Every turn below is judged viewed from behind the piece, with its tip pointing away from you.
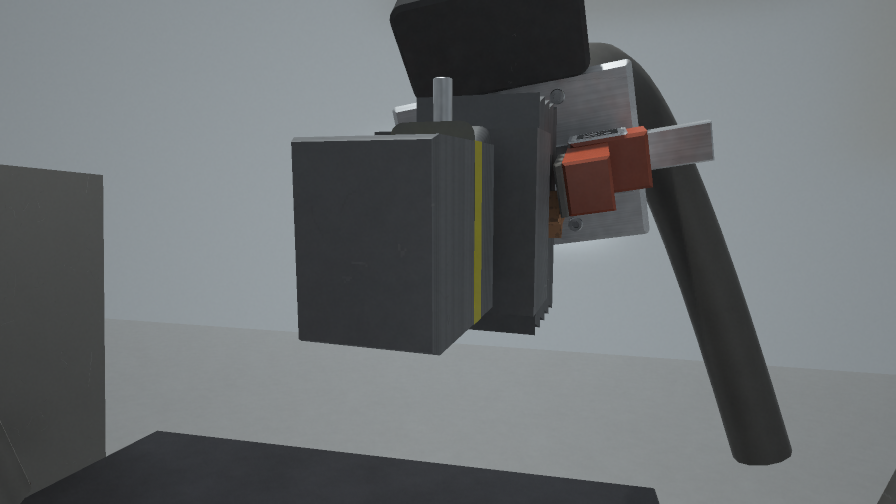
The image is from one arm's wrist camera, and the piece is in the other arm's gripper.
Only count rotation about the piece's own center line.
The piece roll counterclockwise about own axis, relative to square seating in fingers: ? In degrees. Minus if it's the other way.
+8.9
